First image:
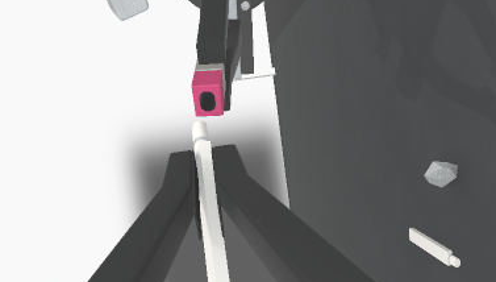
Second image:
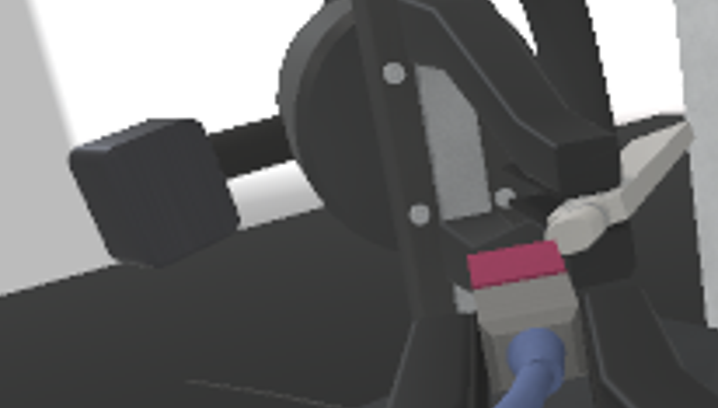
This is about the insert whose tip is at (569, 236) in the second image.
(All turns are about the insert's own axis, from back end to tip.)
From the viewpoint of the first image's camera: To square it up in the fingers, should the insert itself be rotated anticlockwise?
Yes

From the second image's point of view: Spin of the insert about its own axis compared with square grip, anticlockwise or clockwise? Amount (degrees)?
Anticlockwise, 14 deg

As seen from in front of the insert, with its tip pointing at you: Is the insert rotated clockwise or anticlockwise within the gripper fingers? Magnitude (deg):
Anticlockwise, 14 deg
